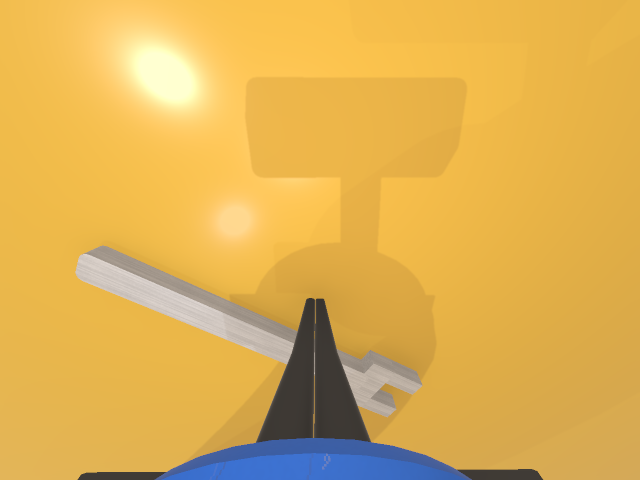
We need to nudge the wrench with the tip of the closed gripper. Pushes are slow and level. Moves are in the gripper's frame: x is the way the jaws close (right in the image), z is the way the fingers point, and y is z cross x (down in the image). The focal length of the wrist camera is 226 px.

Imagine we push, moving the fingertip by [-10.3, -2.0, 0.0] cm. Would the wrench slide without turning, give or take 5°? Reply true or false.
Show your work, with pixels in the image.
The push goes from [315, 308] to [90, 271].
In the image, it goes mostly left.
The center of mass is at [282, 343].
The push's line passes above the center of mass.
Pushing left, above the center of mass, turns it counterclockwise.
Answer: false
